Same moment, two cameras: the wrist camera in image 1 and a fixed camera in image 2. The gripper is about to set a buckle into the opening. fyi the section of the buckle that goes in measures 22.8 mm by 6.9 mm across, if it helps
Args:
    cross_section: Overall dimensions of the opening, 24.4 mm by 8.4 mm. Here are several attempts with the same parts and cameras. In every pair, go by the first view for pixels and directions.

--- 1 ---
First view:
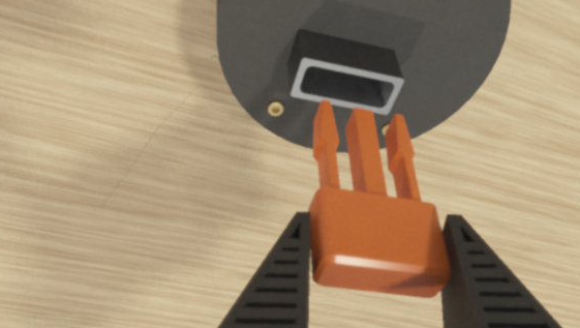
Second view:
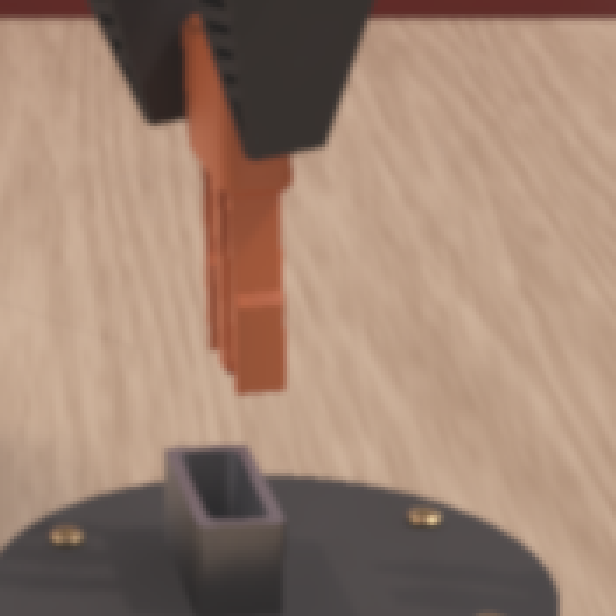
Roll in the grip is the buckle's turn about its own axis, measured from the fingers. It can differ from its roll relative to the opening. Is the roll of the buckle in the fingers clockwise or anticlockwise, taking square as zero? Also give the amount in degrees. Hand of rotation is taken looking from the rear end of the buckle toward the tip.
16° clockwise

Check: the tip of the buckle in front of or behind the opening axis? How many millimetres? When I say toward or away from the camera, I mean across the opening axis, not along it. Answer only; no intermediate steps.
2.9 mm in front
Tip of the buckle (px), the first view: [358, 118]

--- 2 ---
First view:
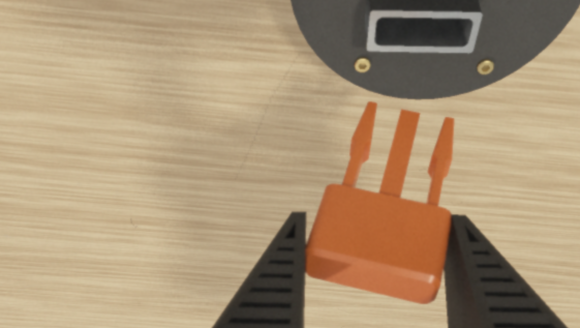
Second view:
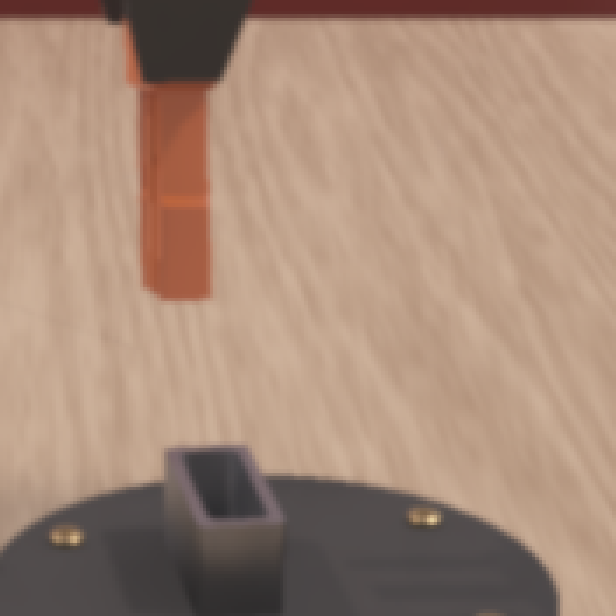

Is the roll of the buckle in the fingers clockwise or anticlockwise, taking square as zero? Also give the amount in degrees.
1° clockwise

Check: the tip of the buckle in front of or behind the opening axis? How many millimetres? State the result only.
4.9 mm behind
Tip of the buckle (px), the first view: [408, 120]

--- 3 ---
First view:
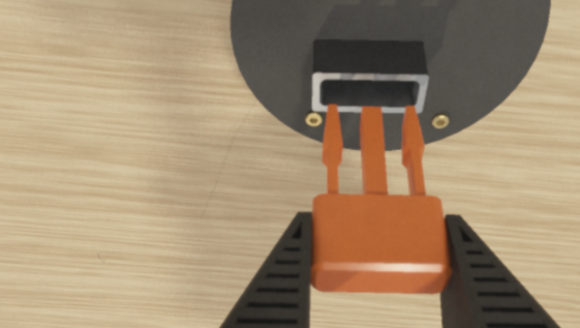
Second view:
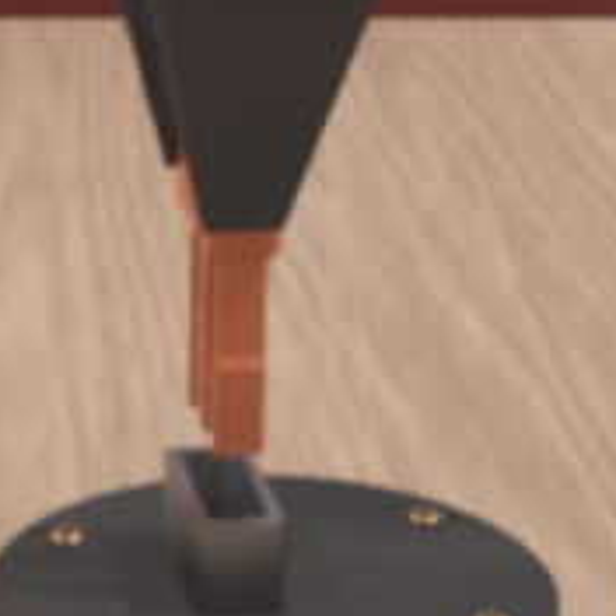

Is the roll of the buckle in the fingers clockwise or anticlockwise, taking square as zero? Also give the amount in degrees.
0°

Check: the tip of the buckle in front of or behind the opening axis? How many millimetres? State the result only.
0.0 mm
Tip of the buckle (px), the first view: [370, 116]

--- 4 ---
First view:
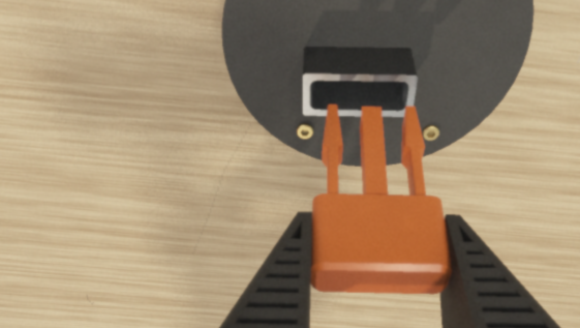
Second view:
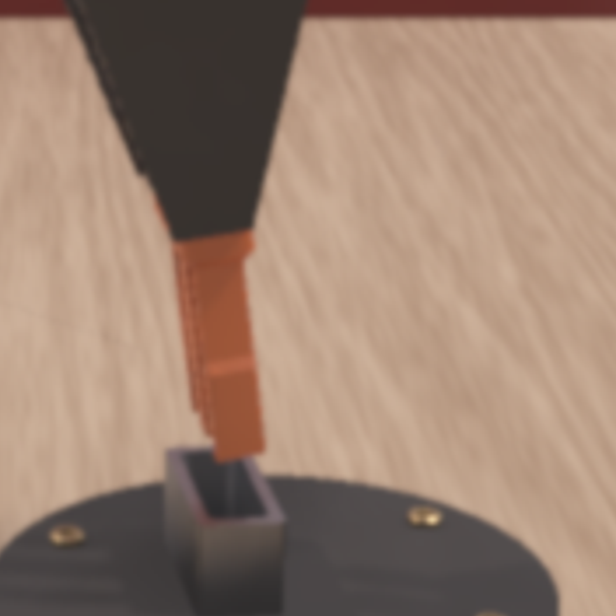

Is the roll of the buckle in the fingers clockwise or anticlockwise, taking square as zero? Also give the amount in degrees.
0°

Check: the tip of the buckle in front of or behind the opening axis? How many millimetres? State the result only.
0.3 mm behind
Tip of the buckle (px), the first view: [370, 116]
